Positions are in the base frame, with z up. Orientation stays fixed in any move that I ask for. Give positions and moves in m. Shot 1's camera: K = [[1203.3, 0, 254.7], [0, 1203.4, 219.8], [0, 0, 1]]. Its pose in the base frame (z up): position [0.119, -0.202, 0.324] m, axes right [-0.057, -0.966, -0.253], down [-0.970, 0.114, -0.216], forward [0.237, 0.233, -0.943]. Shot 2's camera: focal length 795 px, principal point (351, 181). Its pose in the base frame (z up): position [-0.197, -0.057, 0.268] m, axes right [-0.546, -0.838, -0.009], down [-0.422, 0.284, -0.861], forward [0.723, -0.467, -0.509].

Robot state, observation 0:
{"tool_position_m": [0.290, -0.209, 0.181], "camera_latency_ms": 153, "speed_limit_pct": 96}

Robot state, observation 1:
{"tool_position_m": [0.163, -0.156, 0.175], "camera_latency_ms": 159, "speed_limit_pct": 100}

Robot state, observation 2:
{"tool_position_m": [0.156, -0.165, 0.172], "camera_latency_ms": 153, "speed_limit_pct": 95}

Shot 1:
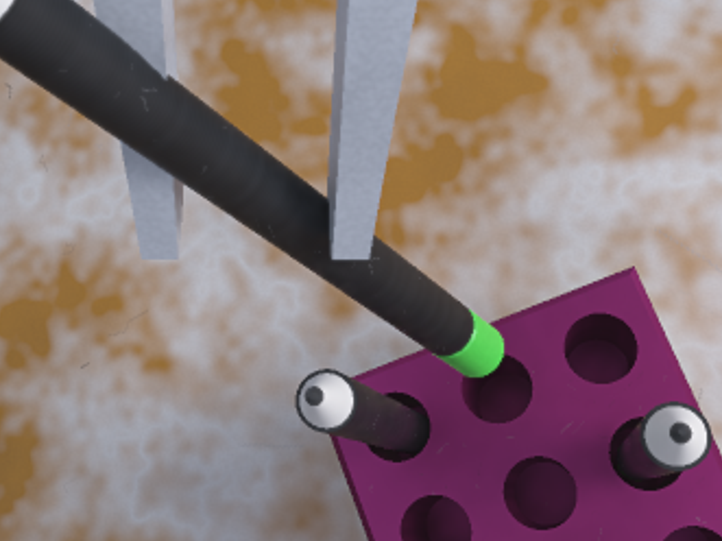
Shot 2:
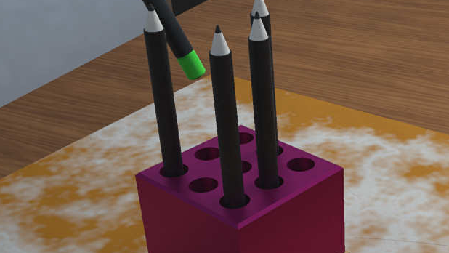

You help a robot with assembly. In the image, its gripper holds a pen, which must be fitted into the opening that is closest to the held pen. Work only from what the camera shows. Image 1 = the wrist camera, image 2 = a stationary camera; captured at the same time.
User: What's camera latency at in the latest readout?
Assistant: 153 ms
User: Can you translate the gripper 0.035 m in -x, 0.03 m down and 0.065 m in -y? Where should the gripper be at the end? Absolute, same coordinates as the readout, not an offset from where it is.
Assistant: [0.121, -0.230, 0.142]
